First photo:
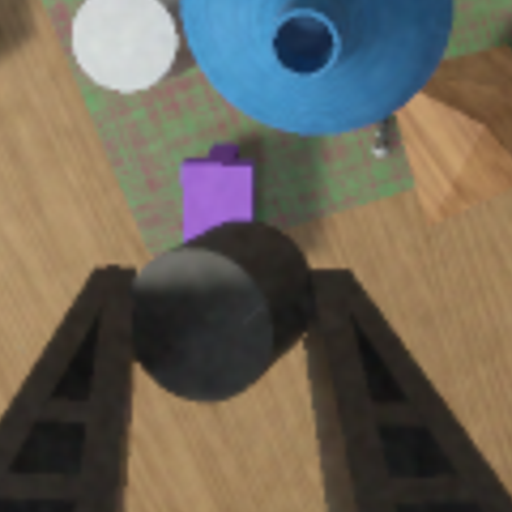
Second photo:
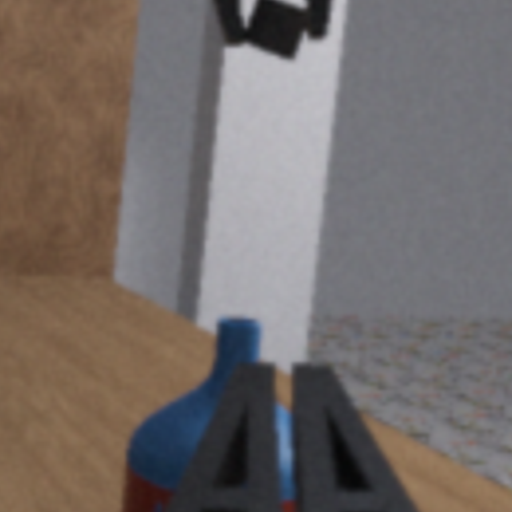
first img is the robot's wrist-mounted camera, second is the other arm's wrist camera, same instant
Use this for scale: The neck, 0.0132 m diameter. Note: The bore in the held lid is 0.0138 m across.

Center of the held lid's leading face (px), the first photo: (248, 290)
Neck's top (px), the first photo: (303, 44)
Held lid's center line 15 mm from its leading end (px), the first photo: (198, 325)
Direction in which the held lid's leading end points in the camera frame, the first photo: [0.44, -0.13, 0.89]
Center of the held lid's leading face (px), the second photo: (266, 51)
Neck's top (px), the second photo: (240, 321)
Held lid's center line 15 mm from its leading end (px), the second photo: (285, 2)
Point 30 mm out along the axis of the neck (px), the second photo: (251, 219)
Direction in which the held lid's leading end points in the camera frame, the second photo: [-0.35, 0.91, 0.24]
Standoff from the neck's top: 78.9 mm
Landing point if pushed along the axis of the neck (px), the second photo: (238, 313)
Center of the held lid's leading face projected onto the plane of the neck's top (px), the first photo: (298, 106)
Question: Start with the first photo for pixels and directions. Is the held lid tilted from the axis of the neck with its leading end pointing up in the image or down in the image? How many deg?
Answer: Down, 8°
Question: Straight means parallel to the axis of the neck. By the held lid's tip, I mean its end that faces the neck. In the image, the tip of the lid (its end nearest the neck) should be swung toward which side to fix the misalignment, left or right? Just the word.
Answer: left
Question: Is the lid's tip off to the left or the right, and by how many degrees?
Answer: The right, 14°
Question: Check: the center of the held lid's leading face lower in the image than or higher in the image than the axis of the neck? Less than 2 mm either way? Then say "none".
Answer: Lower
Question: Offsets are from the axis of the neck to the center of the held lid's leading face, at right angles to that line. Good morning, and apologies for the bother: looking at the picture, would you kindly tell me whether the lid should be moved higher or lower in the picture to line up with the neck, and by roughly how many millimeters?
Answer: Higher, by 11.5 mm
